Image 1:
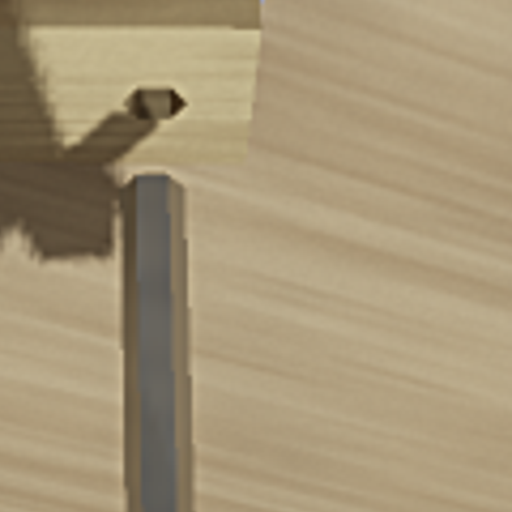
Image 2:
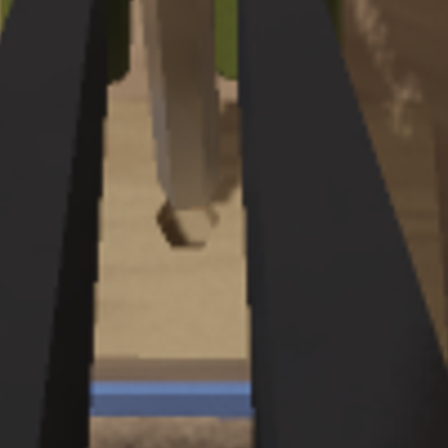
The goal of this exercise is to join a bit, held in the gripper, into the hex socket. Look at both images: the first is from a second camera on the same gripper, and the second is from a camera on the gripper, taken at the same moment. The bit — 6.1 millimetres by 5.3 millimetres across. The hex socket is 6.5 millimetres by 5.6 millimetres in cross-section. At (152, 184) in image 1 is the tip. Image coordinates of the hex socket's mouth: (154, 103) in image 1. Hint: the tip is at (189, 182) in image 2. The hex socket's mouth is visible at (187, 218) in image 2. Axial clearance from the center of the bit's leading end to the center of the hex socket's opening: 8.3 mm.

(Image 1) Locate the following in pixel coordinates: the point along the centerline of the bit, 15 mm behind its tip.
(156, 333)
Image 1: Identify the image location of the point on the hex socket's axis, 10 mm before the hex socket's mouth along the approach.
(155, 196)
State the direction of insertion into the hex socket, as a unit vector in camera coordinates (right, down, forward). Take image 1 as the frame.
[-0.02, -0.92, 0.39]
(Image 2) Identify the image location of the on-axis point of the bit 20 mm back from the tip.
(184, 99)
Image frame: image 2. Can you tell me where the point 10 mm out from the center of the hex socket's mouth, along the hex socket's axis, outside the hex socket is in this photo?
(186, 186)
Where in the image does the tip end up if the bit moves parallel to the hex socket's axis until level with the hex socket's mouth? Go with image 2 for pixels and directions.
(189, 209)
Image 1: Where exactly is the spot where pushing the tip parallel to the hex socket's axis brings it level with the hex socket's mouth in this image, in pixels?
(152, 108)
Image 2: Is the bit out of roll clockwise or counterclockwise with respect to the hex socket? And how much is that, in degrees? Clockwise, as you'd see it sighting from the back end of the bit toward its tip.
1.5 degrees counterclockwise
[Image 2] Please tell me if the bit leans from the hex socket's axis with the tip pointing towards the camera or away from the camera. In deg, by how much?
2.5 degrees towards
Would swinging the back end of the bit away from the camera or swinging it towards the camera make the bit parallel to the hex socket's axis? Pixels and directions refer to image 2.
Towards
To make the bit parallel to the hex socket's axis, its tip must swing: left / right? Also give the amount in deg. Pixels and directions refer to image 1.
0.9 degrees right
